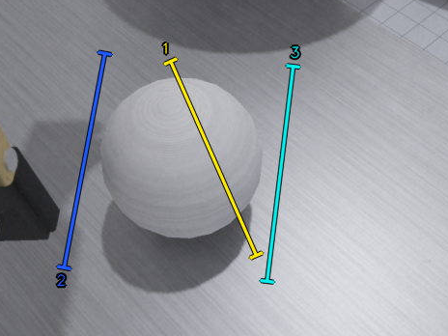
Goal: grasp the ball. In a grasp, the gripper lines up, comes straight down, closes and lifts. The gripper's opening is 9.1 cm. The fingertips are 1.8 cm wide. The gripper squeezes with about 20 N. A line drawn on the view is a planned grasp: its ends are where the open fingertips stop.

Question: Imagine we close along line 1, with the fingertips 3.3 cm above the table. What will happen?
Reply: It's held firmly, and lifts cleanly.
